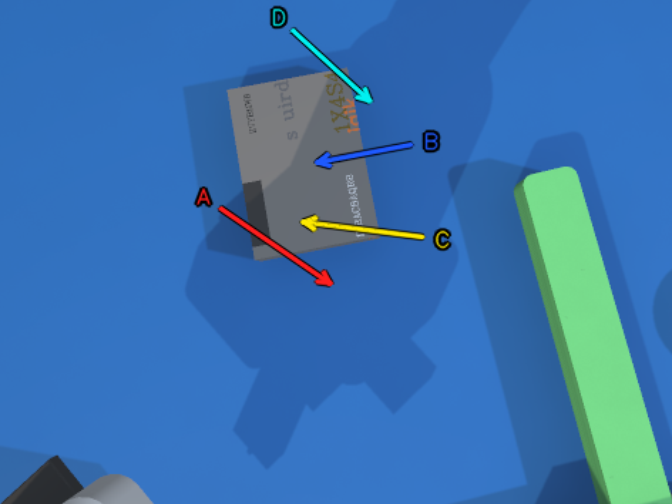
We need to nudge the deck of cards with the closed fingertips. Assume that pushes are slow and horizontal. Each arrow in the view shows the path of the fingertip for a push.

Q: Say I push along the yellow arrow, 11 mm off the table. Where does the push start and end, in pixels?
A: From [422, 236] to [303, 222]

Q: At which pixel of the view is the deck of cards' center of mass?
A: [304, 164]

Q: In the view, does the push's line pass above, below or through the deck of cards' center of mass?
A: Below it

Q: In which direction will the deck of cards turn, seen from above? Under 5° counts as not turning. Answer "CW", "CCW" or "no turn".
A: CW
